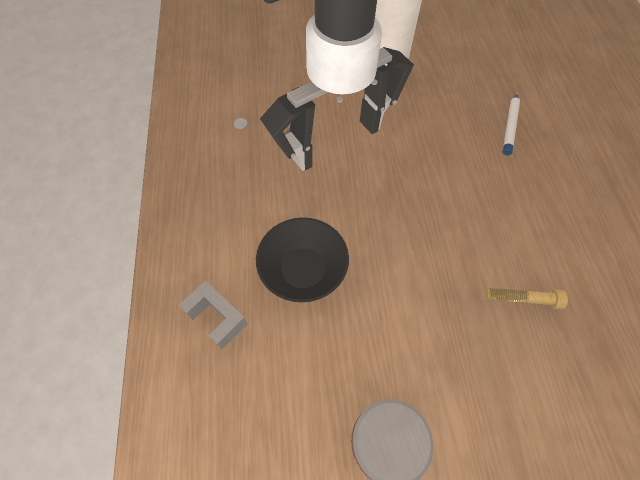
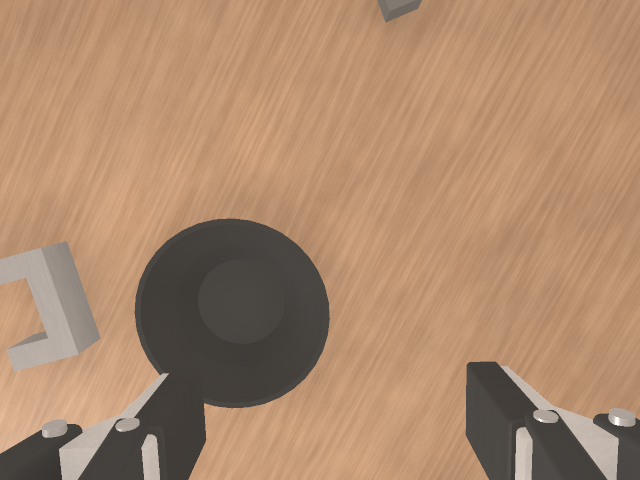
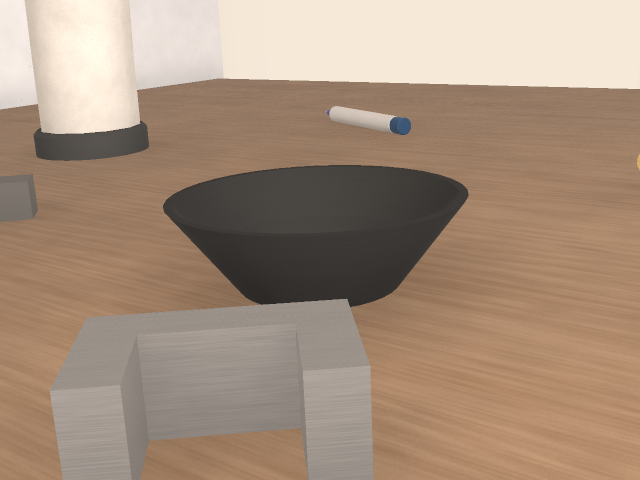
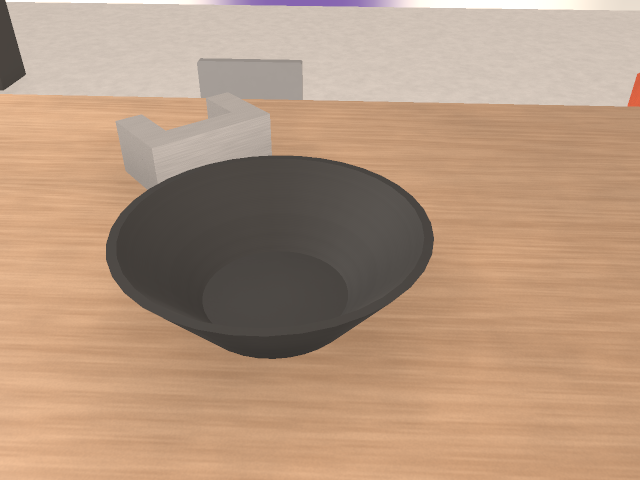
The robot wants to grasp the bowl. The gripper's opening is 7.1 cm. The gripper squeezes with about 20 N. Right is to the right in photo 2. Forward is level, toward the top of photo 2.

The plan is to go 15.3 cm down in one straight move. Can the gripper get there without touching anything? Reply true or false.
true
